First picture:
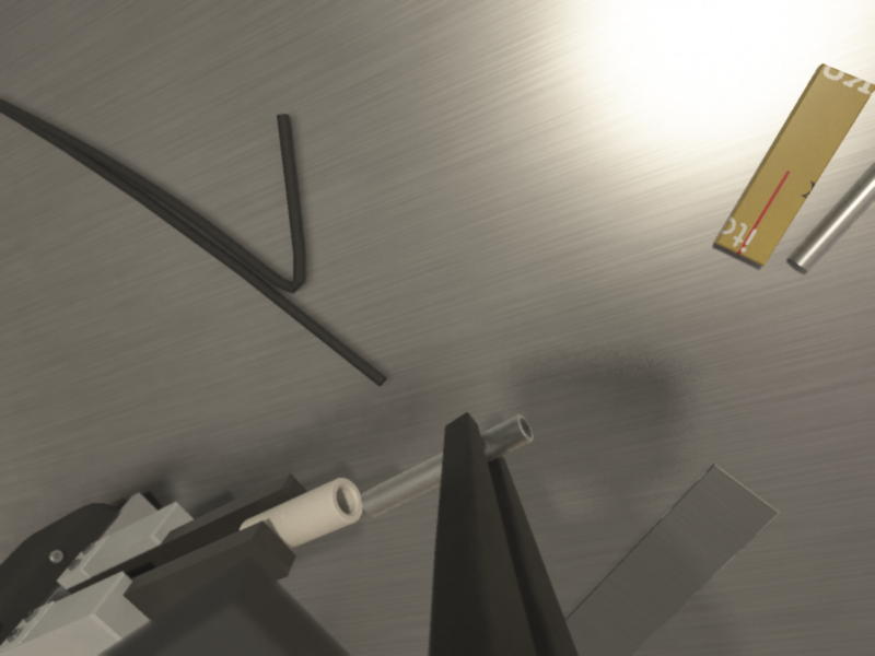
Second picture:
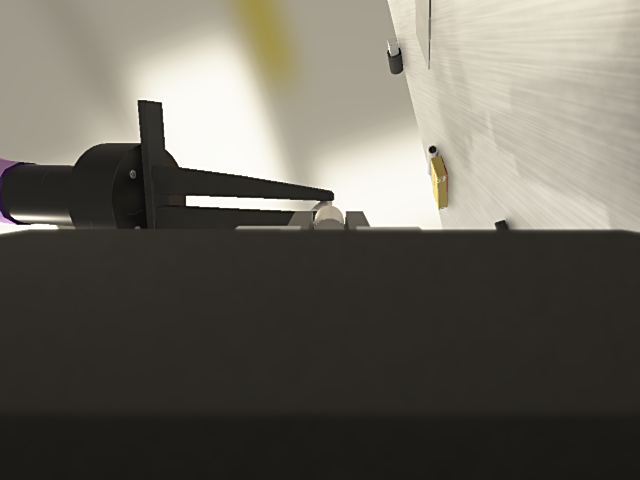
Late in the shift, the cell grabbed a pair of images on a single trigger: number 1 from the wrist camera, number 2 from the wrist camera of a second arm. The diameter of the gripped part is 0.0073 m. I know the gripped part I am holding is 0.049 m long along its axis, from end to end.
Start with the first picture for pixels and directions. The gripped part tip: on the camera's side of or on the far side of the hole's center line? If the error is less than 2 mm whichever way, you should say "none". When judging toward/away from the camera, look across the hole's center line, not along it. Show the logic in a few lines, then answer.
Leading end at (369, 504), hole at (347, 499)
Gap along the axis ≈ 11.6 mm
Pushed straight in, it lands at (338, 517)
Its miss has a component of 14.6 px towards the camera
Scale that way ≈ 2.3 px/mm
Offset = 14.6 / 2.3 = 6.3 mm
Final answer: camera's side
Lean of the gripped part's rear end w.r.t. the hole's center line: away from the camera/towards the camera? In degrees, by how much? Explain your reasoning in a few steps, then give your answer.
Leading end at (369, 504)
30 mm back along its center line: (460, 459)
If it were straight, that would be at (458, 467)
The difference has a component of 5.7 px away from the camera
At about 1.93 px/mm, that's 5.7 / 1.93 = 3.0 mm
Its rear end leans asin(3.0 / 30) = 6° that way, so its leading end points towards the camera
Final answer: away, 6°
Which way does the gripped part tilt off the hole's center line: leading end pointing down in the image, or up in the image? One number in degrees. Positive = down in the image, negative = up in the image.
3
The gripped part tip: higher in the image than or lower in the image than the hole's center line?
lower
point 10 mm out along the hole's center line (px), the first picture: (373, 488)
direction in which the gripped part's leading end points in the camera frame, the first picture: [-0.81, 0.47, 0.34]
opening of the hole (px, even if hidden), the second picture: (329, 219)
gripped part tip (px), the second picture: (314, 216)
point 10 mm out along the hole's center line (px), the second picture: (329, 216)
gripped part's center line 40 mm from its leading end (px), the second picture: (324, 205)
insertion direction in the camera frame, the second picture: [0.00, 0.20, -0.98]
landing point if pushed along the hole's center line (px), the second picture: (313, 220)
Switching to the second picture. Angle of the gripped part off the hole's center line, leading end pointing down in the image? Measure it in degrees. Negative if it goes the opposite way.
0
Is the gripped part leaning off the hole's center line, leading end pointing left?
yes
